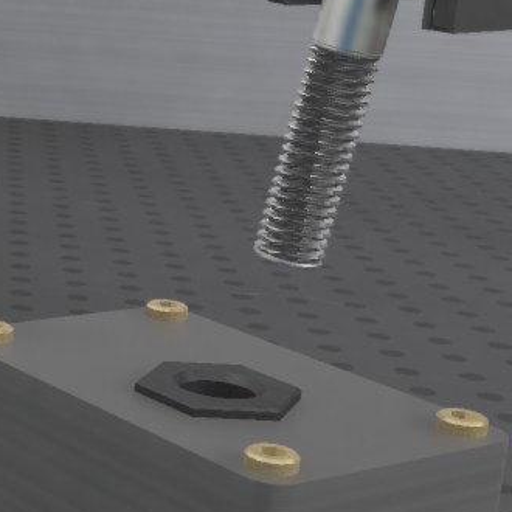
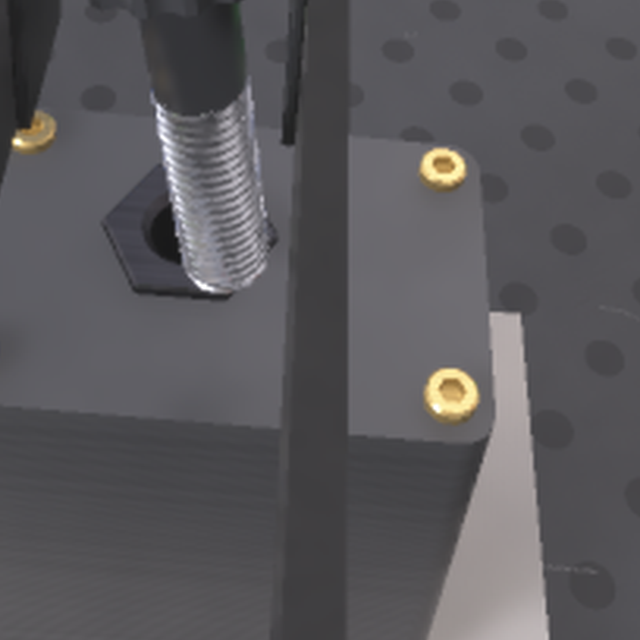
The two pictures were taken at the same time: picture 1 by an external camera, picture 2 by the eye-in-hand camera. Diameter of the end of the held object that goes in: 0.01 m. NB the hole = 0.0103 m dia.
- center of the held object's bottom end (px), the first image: (286, 258)
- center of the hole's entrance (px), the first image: (218, 383)
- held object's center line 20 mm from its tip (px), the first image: (325, 123)
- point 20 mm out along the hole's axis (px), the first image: (235, 241)
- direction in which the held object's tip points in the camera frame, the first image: [-0.19, 0.93, 0.30]
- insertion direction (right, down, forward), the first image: [-0.06, 0.97, 0.23]
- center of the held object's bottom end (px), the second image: (226, 257)
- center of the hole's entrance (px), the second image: (190, 225)
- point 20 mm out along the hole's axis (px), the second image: (197, 119)
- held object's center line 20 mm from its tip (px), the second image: (209, 147)
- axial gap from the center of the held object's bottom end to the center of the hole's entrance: 15.2 mm
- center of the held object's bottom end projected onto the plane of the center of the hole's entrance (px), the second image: (219, 336)
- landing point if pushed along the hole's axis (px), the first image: (274, 360)
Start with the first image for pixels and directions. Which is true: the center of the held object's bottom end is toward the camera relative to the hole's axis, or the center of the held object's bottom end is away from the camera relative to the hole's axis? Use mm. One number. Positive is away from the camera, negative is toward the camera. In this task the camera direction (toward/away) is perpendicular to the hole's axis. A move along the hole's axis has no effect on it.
15.4
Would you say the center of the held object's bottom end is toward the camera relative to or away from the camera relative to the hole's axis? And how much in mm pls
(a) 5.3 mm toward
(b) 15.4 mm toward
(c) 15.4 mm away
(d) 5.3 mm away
c
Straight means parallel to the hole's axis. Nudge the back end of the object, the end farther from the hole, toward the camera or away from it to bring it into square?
Away from it
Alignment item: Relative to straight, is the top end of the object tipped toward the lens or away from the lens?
The top end is tipped 2.5° toward the lens.
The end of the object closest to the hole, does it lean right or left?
It leans left.
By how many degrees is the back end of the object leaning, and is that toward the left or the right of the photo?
8.4°, toward the right.
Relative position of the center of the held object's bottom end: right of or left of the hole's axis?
right
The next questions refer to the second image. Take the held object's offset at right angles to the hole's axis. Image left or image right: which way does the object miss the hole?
Image right
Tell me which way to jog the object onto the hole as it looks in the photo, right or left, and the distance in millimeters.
Left, 4.6 millimeters
